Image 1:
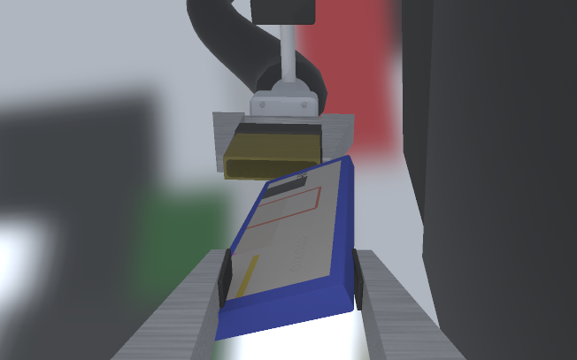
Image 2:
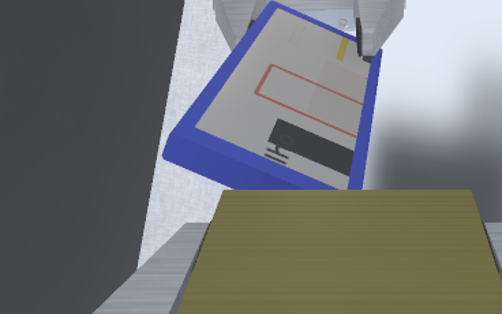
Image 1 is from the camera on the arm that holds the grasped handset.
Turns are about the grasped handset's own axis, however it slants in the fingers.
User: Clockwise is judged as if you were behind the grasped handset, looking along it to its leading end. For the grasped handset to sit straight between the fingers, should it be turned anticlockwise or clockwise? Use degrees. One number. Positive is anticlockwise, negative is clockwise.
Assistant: -23.1
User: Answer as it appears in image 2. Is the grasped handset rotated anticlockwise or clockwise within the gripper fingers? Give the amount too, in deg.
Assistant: Clockwise, 23.1°
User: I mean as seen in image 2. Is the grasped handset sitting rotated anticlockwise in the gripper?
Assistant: No
